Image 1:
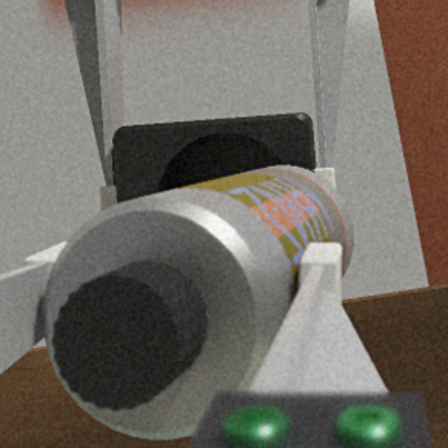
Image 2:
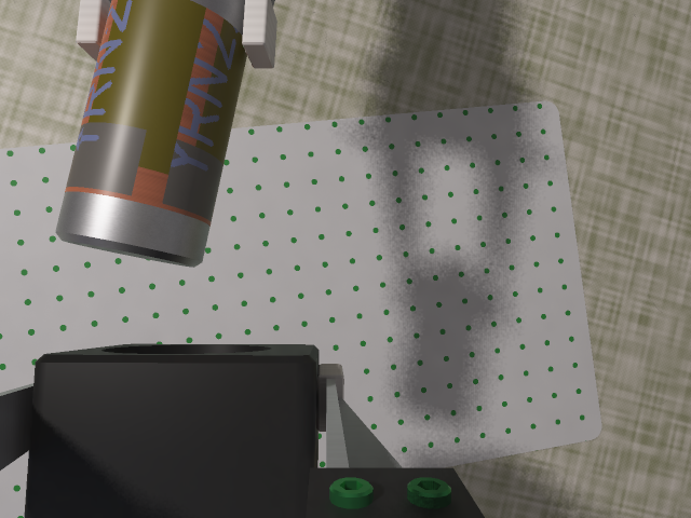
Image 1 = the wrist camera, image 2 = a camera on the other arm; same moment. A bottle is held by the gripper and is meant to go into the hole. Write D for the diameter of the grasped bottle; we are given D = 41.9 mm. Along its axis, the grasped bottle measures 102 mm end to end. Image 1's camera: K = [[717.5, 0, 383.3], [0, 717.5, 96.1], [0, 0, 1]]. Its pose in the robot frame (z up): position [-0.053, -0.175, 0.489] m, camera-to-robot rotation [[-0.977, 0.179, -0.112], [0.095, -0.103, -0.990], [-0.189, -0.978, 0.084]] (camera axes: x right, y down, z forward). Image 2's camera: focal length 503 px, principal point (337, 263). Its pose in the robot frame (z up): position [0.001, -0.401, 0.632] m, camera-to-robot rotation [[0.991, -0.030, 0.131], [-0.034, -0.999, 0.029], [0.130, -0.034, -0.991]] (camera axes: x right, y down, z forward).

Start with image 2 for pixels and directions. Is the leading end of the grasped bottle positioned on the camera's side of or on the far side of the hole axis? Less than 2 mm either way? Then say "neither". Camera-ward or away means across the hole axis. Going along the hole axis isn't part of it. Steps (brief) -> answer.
Leading end at (130, 254), hole at (190, 348)
Gap along the axis ≈ 27.6 mm
Pushed straight in, it lands at (126, 346)
Its miss has a component of 2.7 px away from the camera
Scale that way ≈ 0.18 px/mm
Offset = 2.7 / 0.18 = 15.0 mm
Final answer: far side

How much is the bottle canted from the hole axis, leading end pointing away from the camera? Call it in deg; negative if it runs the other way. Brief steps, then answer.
If it were straight, the bottle would be seen about 97° from end-on
It's seen about 92° from end-on
Its rear end leans 97 - 92 = 5° towards the camera, so its leading end points away from the camera
Final answer: 5

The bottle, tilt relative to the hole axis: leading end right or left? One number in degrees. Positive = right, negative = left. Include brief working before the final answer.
Leading end at (130, 254)
50 mm back along its center line: (166, 98)
If it were straight, that would be at (139, 97)
The difference has a component of 28.3 px right
At about 3.43 px/mm, that's 28.3 / 3.43 = 8.3 mm
Its rear end leans asin(8.3 / 50) = 10° that way, so its leading end points left
Final answer: -10
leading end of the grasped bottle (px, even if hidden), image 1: (285, 235)
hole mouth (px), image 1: (225, 201)
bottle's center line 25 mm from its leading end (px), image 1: (260, 251)
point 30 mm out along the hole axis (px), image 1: (209, 214)
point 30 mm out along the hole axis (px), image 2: (194, 243)
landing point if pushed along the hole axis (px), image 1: (291, 221)
